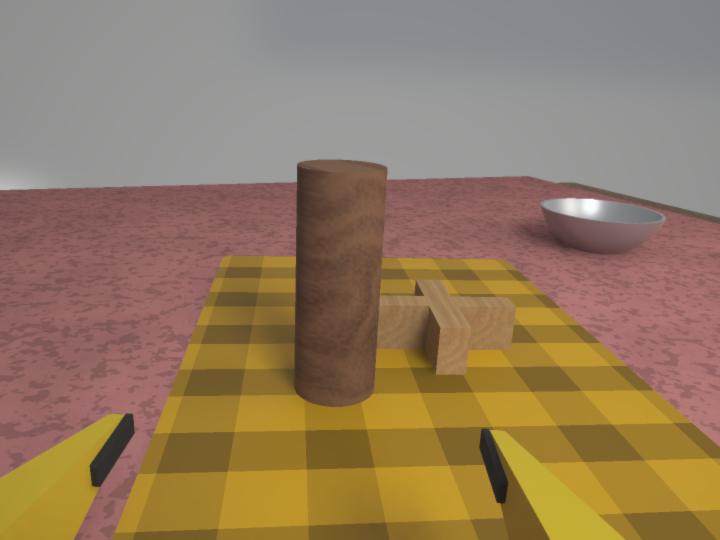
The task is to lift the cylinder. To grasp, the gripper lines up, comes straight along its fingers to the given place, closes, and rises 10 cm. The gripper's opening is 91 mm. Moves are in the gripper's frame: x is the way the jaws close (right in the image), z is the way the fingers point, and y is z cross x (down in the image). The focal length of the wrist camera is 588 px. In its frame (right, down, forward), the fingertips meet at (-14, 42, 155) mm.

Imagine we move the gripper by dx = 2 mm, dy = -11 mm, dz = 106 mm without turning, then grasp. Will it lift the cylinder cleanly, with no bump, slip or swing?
No.
